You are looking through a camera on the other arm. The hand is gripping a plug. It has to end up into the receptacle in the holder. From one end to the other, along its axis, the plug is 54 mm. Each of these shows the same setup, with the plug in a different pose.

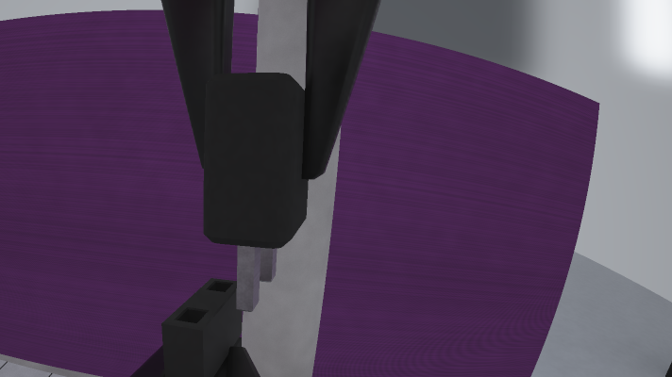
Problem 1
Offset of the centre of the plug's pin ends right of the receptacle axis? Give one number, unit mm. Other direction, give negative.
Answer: 13.7

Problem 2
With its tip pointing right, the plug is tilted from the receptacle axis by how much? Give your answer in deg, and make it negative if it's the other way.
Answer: 0

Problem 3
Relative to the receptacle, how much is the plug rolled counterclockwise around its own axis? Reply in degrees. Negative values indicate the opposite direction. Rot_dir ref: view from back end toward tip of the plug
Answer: 0

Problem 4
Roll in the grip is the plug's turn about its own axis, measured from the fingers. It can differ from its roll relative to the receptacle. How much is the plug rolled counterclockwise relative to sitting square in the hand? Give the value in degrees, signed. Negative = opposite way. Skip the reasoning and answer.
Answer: 0

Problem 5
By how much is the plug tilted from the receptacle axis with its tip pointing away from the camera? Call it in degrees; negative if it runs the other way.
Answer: 0
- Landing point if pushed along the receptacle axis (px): (257, 300)

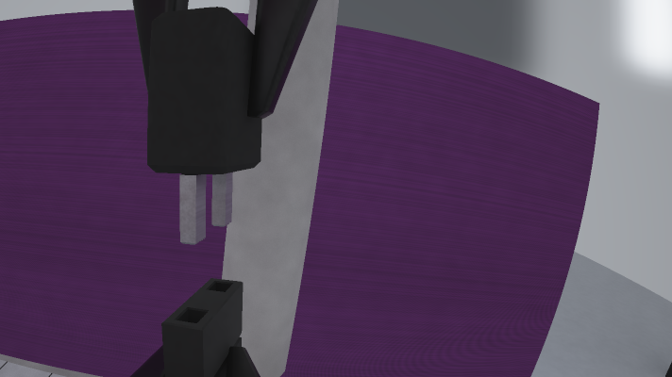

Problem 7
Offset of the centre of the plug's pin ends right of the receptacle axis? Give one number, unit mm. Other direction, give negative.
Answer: 0.4

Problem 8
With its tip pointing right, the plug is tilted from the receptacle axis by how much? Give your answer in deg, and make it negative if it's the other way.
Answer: 0

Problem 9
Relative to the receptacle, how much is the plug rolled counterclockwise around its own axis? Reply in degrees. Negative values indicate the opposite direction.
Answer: 0

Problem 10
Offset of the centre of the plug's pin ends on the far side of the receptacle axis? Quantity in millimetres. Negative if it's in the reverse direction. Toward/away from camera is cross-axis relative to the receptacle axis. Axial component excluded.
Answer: 2.6

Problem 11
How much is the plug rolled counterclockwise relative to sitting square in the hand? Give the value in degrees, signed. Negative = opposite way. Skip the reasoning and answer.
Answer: 0

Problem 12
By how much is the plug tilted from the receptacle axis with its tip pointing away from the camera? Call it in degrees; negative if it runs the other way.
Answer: 0
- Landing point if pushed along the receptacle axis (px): (208, 295)

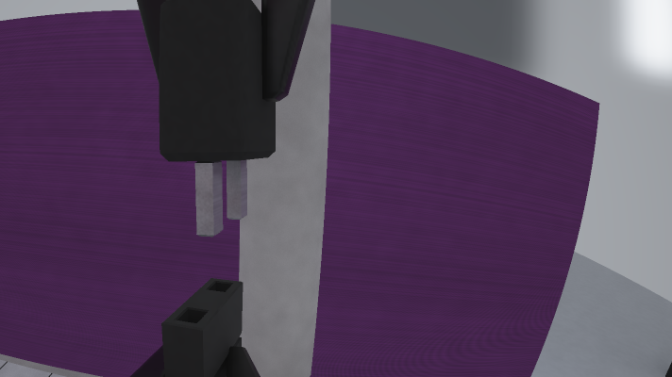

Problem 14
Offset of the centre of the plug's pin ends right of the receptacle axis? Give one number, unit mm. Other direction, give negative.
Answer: 4.6

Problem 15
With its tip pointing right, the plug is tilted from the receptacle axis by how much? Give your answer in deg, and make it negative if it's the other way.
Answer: 2

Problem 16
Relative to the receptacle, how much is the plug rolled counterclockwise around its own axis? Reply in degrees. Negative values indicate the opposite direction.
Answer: 0

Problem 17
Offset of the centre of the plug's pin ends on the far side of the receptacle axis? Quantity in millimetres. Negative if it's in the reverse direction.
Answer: -2.1

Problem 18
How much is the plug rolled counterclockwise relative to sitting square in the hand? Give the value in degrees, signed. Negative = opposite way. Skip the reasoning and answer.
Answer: 0

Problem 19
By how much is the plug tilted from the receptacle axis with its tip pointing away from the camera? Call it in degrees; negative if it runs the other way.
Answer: -1
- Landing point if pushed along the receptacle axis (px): (224, 302)

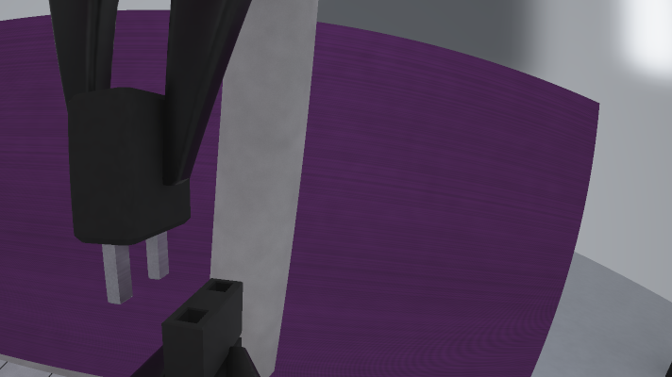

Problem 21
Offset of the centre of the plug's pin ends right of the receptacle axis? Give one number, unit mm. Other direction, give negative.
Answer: -18.4

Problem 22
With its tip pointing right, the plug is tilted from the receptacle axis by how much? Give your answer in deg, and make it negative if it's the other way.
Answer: 2

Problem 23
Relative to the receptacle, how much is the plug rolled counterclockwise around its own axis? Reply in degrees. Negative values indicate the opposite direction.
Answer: -1

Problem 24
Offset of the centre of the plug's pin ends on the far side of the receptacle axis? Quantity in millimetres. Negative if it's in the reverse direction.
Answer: 9.5

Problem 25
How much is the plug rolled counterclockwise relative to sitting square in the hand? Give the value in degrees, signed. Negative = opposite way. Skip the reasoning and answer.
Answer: 0

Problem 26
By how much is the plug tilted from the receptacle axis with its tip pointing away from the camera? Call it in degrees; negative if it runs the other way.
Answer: -1
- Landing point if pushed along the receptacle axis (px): (141, 288)

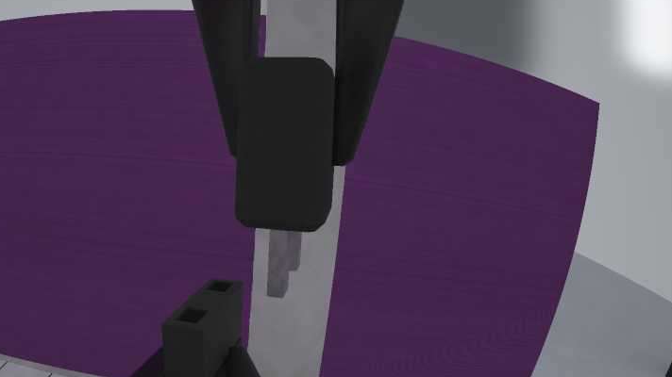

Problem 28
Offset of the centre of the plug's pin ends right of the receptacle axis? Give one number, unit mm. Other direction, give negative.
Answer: 20.7

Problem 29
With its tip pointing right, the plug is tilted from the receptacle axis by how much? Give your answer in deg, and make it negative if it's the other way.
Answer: 0

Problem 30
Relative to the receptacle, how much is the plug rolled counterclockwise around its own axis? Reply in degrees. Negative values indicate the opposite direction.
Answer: 0

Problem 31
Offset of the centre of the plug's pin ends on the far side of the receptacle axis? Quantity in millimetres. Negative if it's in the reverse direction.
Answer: -0.4

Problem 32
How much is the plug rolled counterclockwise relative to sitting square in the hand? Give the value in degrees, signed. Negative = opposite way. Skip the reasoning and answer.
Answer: 0

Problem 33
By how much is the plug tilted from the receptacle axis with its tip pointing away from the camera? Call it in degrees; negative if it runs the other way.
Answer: -1
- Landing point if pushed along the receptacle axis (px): (283, 302)

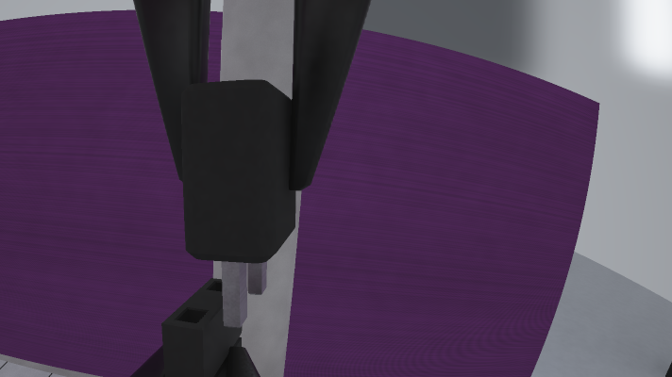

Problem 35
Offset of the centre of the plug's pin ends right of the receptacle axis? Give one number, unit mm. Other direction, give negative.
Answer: 10.8

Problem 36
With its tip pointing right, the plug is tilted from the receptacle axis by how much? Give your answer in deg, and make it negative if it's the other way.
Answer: 2

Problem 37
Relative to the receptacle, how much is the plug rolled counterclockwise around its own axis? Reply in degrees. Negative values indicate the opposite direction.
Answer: 0

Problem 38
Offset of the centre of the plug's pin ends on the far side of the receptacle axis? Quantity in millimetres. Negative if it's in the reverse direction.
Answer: -4.8

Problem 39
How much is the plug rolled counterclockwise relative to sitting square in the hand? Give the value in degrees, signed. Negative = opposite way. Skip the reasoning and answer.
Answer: -6

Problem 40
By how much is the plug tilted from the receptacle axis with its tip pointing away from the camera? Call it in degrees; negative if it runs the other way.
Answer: -1
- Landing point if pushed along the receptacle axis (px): (247, 306)

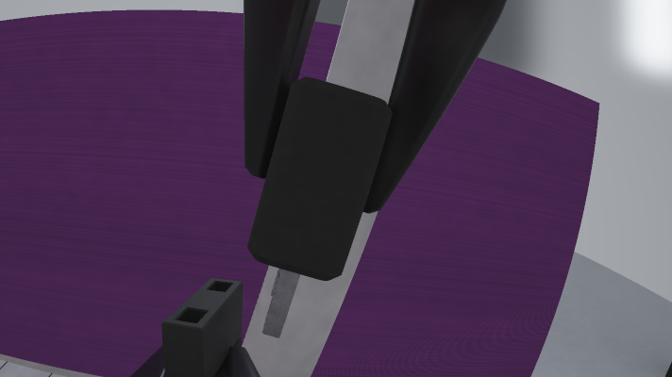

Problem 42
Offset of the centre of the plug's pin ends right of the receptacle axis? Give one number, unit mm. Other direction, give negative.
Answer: 17.8

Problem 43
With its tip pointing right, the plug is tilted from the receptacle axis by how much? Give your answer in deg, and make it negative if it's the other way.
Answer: -13

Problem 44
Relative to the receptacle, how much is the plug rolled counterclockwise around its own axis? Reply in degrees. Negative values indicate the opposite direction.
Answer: 7

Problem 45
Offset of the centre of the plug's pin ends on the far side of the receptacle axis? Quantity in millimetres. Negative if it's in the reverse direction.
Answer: -8.4

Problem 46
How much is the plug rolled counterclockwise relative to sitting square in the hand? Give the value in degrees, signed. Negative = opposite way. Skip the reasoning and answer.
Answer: 14

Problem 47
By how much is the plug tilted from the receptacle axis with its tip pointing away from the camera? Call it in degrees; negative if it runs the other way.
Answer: 3
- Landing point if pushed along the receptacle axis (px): (275, 313)

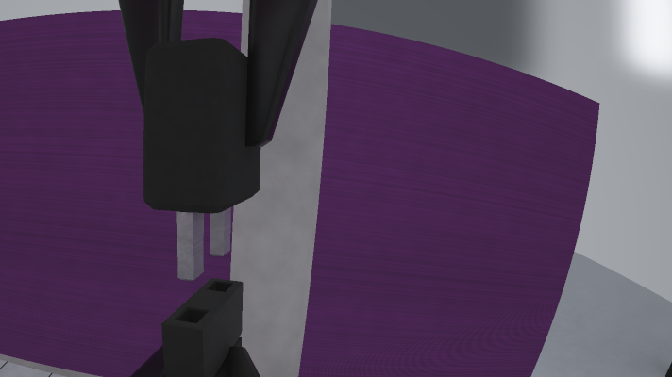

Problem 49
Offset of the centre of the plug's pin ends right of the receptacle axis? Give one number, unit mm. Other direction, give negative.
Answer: 0.0

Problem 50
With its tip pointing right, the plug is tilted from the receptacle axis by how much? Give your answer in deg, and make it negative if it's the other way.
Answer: 0

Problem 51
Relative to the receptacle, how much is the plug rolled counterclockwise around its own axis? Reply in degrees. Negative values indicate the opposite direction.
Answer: 0

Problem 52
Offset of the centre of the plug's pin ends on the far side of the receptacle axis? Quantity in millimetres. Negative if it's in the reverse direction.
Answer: 0.0

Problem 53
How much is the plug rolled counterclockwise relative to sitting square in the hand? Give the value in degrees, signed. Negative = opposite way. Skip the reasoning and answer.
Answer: 0

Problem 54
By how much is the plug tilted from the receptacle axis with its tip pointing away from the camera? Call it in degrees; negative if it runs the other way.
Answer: 0
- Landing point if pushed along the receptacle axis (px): (207, 299)
